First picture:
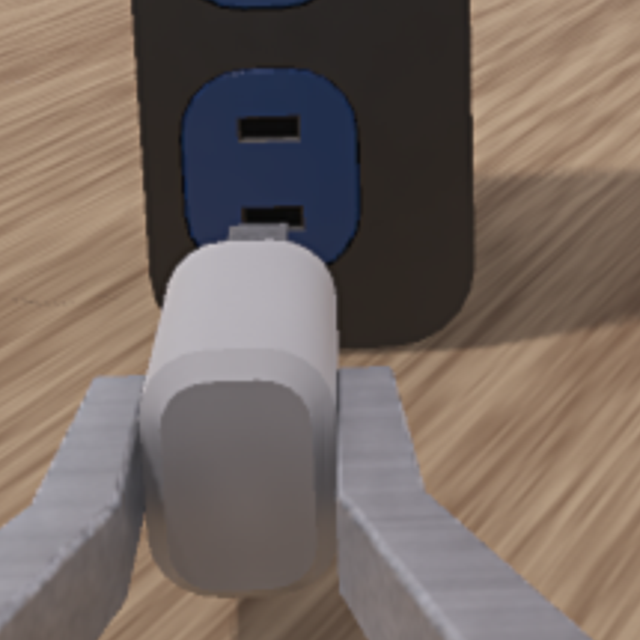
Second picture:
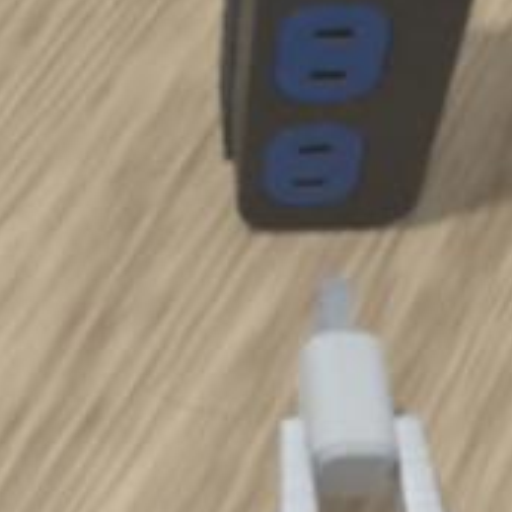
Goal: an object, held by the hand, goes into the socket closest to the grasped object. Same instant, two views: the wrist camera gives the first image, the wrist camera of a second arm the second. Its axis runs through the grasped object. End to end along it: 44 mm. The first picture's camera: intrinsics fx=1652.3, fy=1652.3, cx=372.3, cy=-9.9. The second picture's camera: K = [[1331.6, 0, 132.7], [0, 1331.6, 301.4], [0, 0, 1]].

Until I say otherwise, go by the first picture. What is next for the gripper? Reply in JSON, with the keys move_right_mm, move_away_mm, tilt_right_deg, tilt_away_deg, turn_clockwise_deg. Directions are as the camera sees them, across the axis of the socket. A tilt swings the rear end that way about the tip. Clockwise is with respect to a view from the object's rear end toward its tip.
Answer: {"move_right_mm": -0.3, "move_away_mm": 0.1, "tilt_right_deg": 0, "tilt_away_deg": 0, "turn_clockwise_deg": 0}
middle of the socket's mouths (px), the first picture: x=270, y=174
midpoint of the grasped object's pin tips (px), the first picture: x=261, y=282
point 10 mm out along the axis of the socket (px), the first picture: x=267, y=201
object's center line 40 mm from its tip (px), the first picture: x=241, y=465
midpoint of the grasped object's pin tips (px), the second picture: x=330, y=295
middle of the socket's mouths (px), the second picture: x=312, y=167
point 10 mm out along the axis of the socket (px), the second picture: x=316, y=202
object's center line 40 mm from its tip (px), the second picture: x=350, y=460
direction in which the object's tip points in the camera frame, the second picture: [-0.02, -0.84, 0.54]
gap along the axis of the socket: 3.55 cm
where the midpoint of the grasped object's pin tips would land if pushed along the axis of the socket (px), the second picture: x=314, y=167
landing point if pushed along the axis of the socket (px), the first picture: x=273, y=174
